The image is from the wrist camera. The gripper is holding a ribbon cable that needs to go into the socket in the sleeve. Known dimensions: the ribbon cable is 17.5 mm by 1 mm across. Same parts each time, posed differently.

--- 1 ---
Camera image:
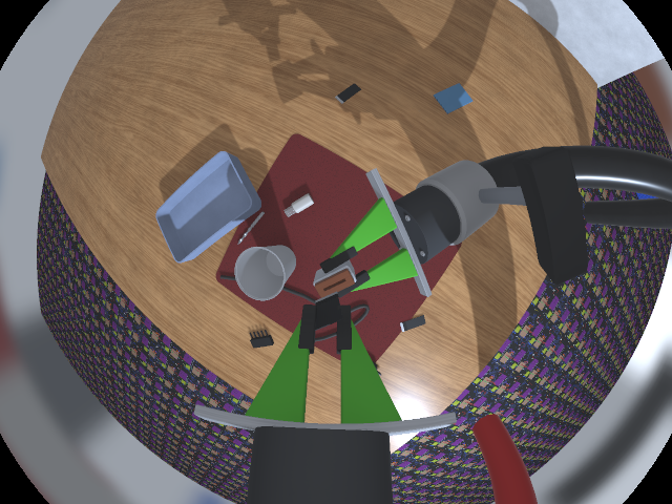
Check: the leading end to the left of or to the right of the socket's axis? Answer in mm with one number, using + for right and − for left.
-5

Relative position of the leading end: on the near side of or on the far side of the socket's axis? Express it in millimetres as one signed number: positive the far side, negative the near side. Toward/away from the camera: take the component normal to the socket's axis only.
5

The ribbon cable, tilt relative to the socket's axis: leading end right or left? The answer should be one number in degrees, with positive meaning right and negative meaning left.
-4
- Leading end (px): (326, 296)

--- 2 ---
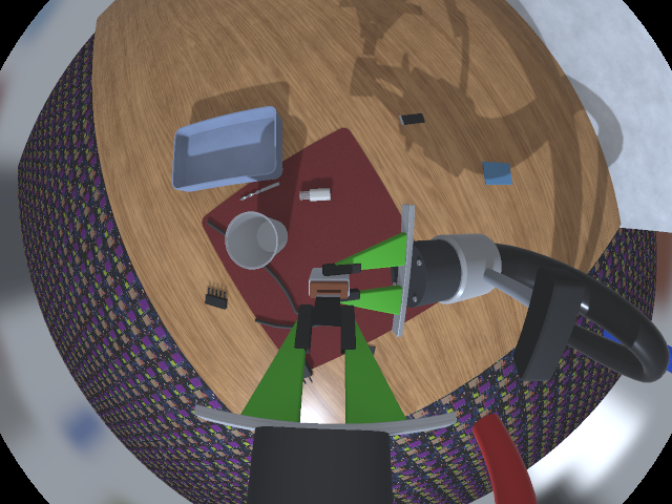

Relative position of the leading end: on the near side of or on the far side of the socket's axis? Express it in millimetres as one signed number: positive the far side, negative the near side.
0

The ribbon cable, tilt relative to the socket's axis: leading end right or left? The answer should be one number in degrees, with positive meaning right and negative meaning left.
0
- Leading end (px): (328, 295)

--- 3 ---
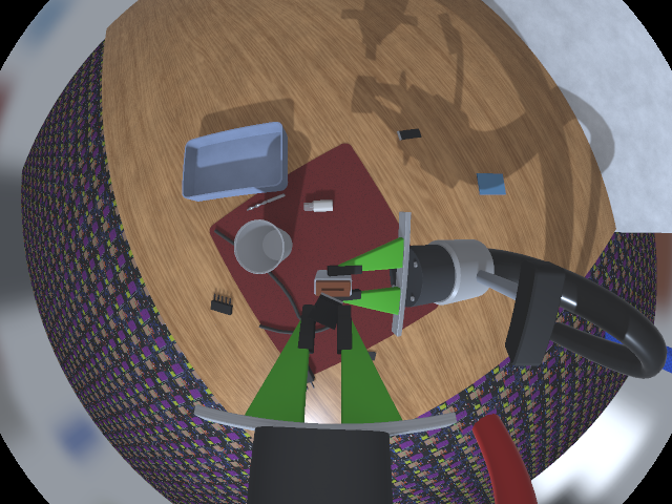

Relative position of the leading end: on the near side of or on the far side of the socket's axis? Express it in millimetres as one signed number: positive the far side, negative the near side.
-2

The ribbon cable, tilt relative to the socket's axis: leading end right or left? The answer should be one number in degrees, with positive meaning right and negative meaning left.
7
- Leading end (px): (332, 297)

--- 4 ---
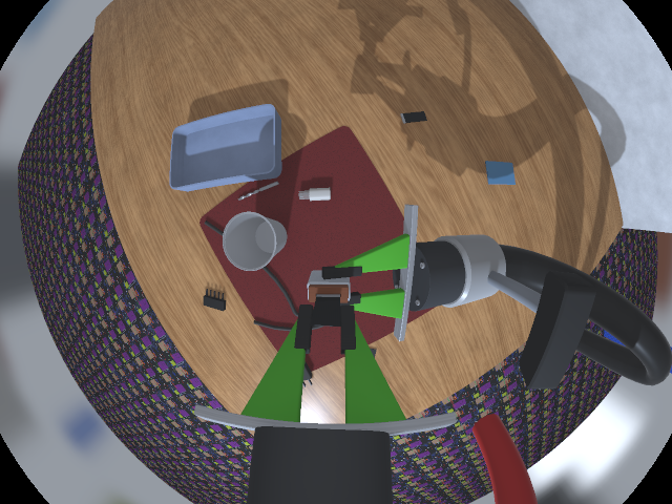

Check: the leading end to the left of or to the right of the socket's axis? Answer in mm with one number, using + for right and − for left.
0

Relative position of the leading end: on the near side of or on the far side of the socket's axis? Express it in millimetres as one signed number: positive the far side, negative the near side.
0

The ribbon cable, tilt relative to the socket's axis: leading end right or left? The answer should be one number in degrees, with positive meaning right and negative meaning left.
0
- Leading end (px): (328, 295)

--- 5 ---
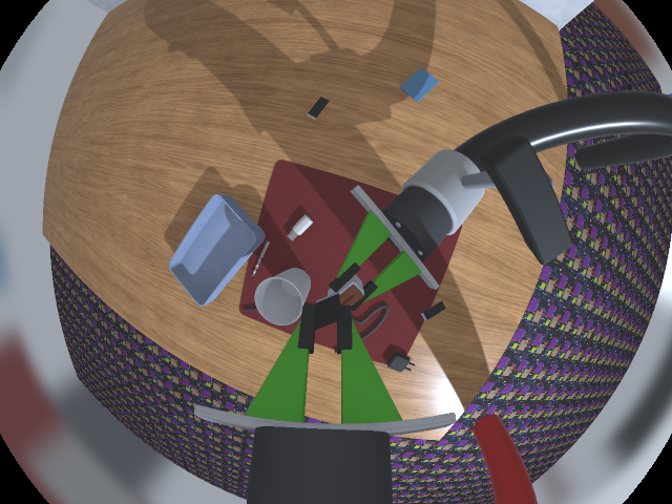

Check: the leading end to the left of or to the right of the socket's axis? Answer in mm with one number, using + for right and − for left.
-14

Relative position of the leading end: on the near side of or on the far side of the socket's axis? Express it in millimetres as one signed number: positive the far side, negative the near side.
-15

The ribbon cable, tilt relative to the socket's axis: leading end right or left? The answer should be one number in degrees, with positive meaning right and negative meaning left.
-3
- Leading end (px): (327, 296)

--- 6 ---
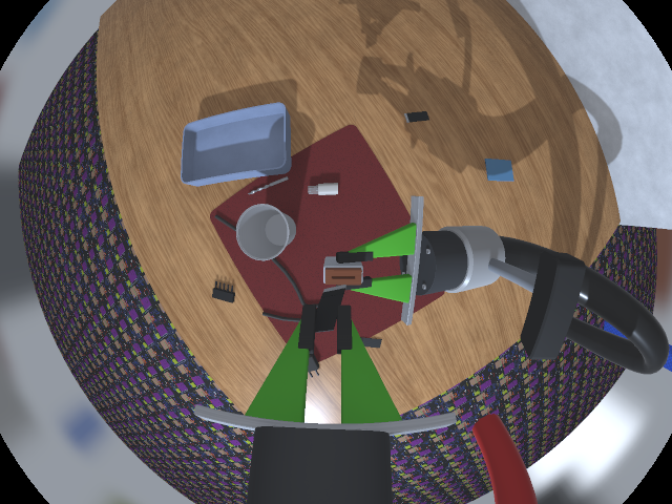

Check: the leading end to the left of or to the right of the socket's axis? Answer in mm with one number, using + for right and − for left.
-6

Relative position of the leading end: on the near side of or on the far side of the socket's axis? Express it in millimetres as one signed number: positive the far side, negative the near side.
1

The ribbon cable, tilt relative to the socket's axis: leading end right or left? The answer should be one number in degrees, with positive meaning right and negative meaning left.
12
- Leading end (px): (335, 287)

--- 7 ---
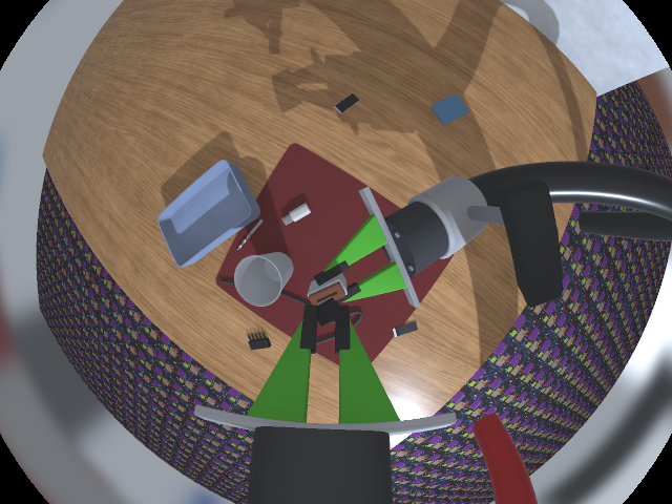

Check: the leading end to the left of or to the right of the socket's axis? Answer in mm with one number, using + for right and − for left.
-4

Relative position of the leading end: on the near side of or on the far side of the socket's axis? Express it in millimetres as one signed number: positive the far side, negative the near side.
-6

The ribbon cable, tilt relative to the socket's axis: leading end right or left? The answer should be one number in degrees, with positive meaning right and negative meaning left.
-13
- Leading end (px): (321, 302)

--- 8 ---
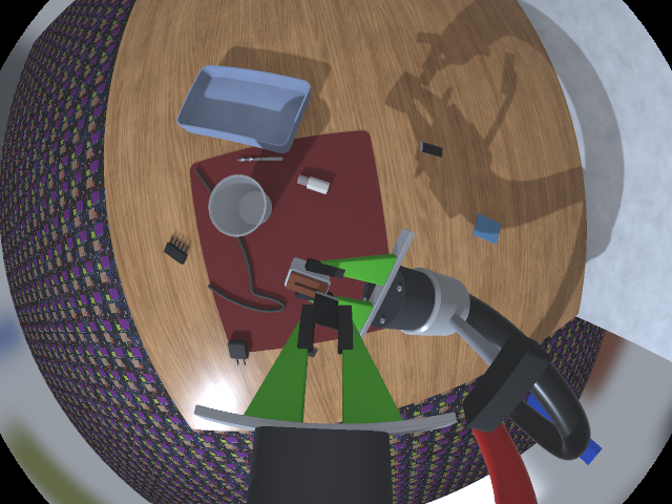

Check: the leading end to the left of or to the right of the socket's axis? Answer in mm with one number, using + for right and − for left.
15

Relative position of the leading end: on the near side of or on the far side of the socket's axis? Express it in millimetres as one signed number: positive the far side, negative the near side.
6

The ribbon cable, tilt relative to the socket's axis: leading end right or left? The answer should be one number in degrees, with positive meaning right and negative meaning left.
5
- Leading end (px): (327, 295)
